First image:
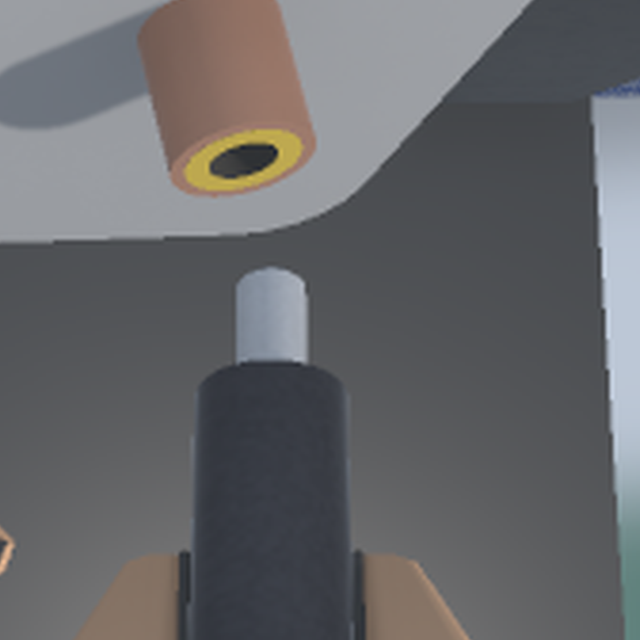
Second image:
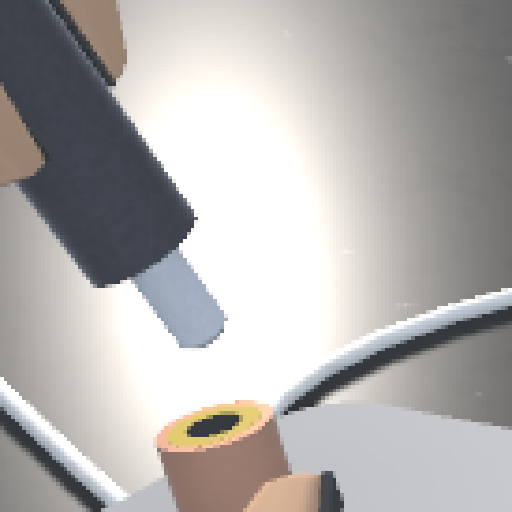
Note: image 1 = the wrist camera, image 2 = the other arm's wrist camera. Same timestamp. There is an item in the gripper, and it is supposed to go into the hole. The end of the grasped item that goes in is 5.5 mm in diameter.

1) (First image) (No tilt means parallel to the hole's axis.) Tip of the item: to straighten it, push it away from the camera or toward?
Toward
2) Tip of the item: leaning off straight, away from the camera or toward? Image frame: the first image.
Away
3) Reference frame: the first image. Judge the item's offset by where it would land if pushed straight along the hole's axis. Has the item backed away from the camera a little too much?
Yes
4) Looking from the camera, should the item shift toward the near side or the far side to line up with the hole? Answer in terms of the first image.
Near side
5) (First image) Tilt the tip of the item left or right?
Left
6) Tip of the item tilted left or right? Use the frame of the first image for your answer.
Right
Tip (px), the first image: (271, 280)
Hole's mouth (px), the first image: (243, 160)
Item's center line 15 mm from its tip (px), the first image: (271, 445)
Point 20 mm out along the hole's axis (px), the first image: (304, 392)
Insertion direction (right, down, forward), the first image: [-0.24, -0.95, 0.22]
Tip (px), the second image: (208, 337)
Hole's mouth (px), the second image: (214, 425)
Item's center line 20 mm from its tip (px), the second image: (87, 170)
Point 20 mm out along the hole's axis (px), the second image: (155, 238)
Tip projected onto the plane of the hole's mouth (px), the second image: (235, 424)
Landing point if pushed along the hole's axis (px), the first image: (243, 174)
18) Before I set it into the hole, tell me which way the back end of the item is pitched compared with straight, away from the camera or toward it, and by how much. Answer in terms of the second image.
Toward the camera by 4.5°
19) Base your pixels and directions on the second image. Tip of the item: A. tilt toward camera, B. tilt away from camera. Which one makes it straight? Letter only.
A
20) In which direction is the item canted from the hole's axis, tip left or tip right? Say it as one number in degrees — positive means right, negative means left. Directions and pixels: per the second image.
+17.6
